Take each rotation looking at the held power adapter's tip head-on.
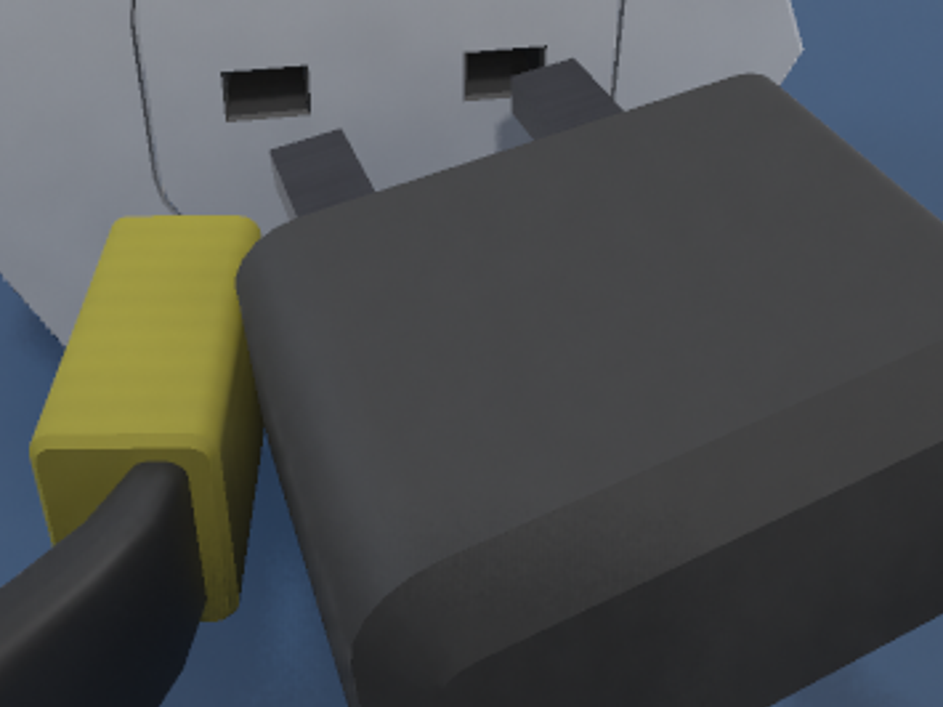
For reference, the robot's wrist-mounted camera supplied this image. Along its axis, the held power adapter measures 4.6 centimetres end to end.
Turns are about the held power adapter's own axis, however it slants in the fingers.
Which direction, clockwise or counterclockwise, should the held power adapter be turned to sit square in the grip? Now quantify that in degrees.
counterclockwise, 4°
